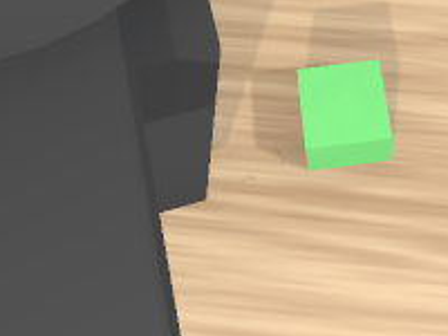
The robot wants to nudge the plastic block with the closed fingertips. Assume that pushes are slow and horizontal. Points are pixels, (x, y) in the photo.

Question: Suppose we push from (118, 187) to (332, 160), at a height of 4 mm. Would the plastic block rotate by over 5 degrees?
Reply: Yes
